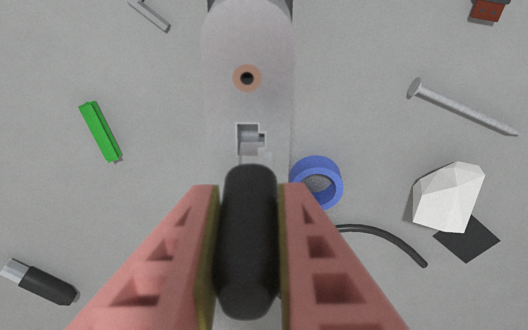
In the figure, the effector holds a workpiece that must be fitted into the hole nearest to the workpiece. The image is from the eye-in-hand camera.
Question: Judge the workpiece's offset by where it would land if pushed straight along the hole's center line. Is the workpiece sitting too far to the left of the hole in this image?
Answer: No
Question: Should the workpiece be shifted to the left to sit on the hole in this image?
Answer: Yes
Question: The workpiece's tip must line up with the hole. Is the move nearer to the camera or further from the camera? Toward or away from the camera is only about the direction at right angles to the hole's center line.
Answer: Further
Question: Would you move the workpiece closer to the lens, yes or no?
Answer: No
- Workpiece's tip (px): (253, 159)
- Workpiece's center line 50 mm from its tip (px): (245, 287)
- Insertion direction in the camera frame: [0.01, -0.51, 0.86]
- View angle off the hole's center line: 28°
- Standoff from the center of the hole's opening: 17 mm
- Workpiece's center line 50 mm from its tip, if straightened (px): (245, 287)
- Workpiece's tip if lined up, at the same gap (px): (245, 167)
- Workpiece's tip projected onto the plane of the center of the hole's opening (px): (254, 132)
